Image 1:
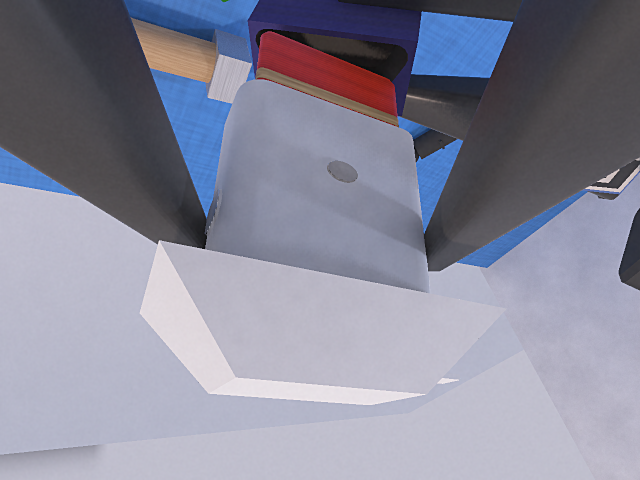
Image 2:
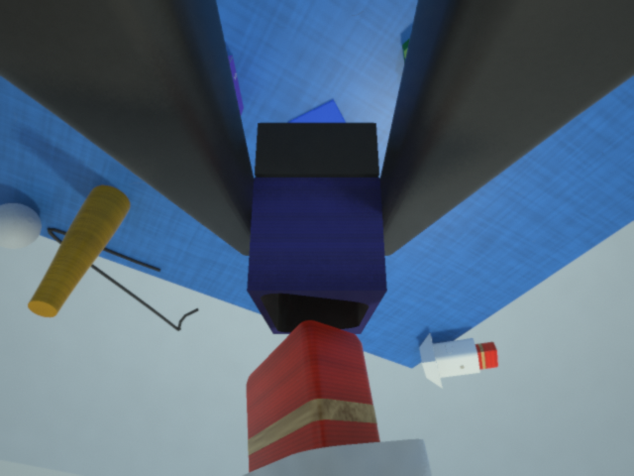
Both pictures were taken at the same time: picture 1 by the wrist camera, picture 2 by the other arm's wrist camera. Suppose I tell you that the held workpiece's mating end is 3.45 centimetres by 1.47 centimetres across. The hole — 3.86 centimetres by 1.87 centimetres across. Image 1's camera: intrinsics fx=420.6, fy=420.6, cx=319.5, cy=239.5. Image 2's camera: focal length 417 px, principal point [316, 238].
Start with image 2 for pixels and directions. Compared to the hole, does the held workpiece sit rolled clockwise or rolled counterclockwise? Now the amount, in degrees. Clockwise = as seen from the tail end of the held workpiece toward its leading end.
24.7 degrees clockwise

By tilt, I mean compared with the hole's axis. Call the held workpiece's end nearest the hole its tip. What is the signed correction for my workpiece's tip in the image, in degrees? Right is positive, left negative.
7.0°

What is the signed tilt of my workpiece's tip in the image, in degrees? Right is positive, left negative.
-7.0°

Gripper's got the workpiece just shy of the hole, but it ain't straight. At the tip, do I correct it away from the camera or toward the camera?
Toward

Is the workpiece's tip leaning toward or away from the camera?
It's leaning away from the camera.

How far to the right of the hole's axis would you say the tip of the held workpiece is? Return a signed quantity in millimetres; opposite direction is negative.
-2

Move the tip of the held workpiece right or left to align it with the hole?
right

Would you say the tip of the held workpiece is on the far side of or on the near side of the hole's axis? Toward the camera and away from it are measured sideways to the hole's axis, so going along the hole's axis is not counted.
far side

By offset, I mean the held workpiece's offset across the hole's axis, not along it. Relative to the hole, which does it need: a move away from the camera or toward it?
toward

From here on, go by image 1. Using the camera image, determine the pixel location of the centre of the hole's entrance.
[329, 71]

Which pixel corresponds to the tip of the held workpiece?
[321, 78]

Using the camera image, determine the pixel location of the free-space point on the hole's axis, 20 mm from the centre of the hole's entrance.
[313, 120]

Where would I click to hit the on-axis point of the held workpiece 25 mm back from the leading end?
[319, 159]

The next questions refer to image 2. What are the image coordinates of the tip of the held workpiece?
[304, 354]

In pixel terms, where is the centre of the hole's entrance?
[317, 317]

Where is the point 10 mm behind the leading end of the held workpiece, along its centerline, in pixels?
[310, 407]

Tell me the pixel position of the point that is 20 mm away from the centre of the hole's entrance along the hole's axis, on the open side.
[317, 426]

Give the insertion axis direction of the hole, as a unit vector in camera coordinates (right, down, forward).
[0.00, -0.93, 0.37]

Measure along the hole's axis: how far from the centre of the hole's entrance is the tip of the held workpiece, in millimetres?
7 mm

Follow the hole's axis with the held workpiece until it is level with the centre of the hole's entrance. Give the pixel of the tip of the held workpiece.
[304, 318]

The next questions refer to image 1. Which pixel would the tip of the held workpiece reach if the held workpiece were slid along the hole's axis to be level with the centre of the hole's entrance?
[326, 62]

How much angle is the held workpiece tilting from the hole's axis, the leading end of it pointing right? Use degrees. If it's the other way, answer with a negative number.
-12.1

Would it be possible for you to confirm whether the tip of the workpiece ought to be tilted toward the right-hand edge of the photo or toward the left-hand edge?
It ought to be tilted toward the right-hand edge.
